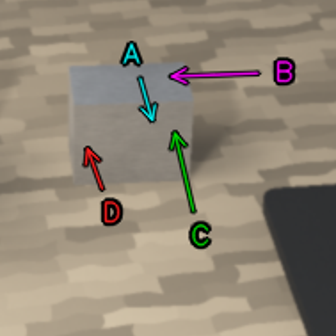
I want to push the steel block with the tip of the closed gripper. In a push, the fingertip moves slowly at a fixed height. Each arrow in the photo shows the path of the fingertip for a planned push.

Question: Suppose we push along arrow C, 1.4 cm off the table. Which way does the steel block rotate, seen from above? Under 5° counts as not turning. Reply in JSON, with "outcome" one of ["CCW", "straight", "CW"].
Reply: {"outcome": "CCW"}
